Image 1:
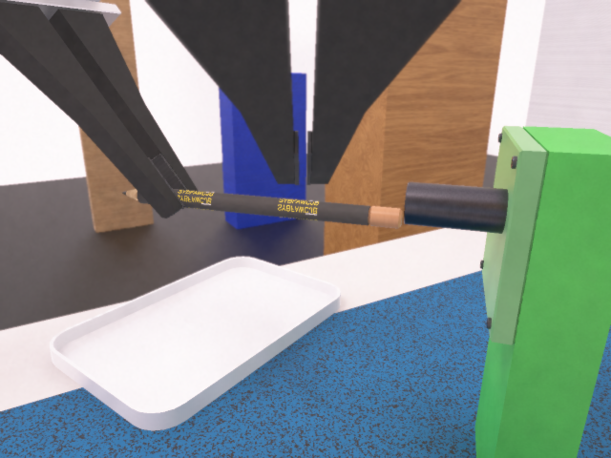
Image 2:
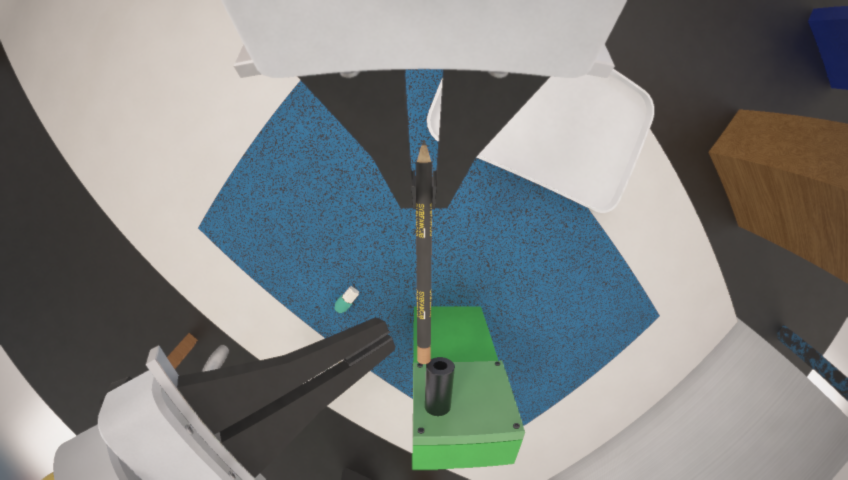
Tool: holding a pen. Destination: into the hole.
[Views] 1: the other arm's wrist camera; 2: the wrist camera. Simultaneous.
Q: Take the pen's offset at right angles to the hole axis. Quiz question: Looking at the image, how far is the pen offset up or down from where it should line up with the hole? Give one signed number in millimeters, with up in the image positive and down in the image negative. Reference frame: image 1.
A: -7 mm
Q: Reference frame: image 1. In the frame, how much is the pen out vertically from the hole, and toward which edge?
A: 7 mm, toward the bottom edge
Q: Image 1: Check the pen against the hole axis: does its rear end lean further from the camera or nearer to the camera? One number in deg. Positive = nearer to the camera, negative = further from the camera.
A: 1
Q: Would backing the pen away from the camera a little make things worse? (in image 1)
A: No
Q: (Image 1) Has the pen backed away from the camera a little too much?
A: No
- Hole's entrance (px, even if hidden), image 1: (406, 202)
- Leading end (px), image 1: (401, 218)
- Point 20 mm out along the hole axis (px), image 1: (361, 198)
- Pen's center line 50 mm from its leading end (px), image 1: (288, 208)
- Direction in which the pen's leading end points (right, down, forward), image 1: [0.96, 0.10, -0.26]
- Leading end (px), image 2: (424, 360)
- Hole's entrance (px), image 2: (440, 365)
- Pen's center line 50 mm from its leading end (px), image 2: (424, 294)
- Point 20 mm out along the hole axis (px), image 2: (441, 341)
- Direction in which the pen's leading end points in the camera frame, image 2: [0.00, 0.94, 0.33]
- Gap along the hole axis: 1 mm
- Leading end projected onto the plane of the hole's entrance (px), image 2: (423, 361)
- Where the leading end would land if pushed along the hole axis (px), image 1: (403, 218)
